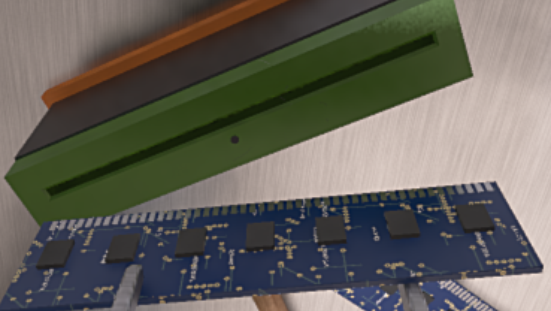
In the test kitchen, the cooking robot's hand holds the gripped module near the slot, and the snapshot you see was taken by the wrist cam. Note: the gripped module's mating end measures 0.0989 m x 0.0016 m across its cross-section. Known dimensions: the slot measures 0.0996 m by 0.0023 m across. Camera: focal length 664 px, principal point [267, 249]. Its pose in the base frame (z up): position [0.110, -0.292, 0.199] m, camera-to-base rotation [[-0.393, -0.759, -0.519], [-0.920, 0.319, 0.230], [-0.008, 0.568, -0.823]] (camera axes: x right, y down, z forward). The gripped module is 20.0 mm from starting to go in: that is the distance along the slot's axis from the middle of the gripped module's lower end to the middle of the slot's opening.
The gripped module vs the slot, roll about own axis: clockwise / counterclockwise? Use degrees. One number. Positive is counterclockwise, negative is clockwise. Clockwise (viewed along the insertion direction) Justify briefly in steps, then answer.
Across its leading end, its midline runs from [56, 223] to [482, 185]
Matched to the slot, that would run from [81, 271] to [477, 127]
So it's rolled about 17° clockwise
Answer: -17

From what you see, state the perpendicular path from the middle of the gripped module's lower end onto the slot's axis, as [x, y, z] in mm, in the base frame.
[13.2, 4.3, 0.0]

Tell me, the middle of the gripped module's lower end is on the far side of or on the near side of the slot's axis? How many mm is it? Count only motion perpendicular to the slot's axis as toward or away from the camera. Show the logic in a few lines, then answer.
Leading end at [264, 204], slot at [226, 122]
Gap along the axis ≈ 20.0 mm
Pushed straight in, it lands at [265, 162]
Its miss has a component of 36.5 px to the far side
Scale that way ≈ 3.83 px/mm
Offset = 36.5 / 3.83 = 9.5 mm
Answer: far side, 9.5 mm

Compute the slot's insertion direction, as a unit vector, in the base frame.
[0.00, 0.00, -1.00]

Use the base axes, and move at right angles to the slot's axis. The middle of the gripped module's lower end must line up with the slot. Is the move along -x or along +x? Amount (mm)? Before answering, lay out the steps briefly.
Move right ≈ -10.0 mm, along [-0.47, -0.88, 0.00]
Move to the far side ≈ -9.5 mm, along [-0.88, 0.47, 0.00]
x: -10.0 × -0.47 + -9.5 × -0.88 = 13.1 mm
Answer: +x, 13.1 mm

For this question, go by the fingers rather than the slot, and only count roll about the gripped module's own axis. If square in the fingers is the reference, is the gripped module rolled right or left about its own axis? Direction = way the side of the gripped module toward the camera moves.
left

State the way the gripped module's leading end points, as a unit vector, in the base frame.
[0.00, 0.00, -1.00]

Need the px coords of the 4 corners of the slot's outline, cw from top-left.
[51, 188], [424, 37], [427, 47], [56, 195]

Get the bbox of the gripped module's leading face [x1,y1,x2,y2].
[55, 181, 483, 226]

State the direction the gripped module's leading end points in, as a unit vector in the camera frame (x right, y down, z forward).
[0.01, -0.57, 0.82]

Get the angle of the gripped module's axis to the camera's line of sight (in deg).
31°

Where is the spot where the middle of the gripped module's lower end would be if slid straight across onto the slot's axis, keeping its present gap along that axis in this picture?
[220, 161]

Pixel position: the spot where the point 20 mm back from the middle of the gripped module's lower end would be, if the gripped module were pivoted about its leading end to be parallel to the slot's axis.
[263, 257]
